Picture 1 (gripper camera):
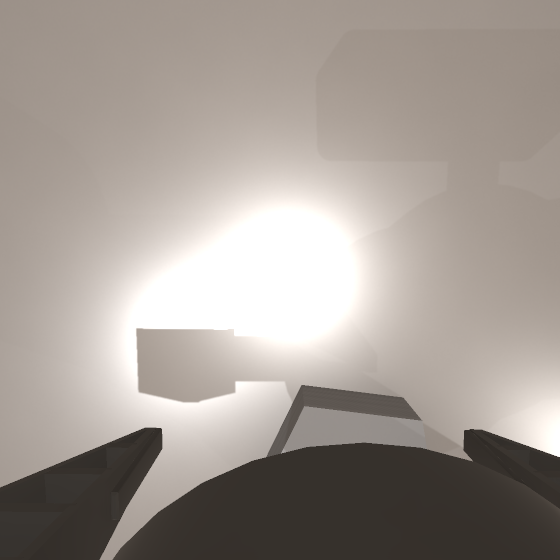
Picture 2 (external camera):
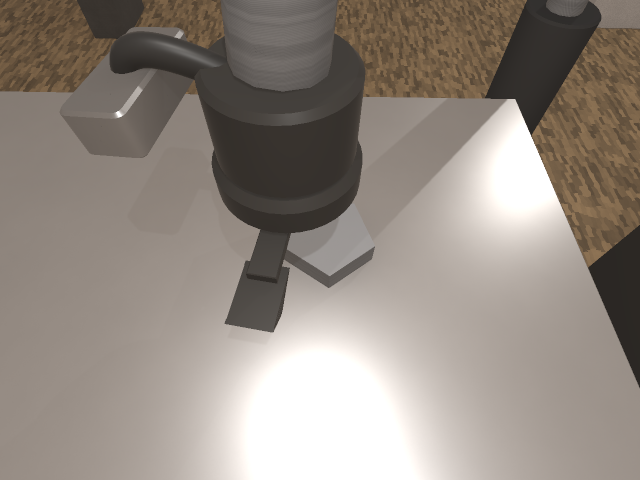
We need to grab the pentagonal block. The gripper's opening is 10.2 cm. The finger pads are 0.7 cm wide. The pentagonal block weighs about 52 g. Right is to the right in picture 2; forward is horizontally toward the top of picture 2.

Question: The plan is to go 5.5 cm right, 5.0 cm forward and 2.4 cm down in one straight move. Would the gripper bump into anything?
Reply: Yes.
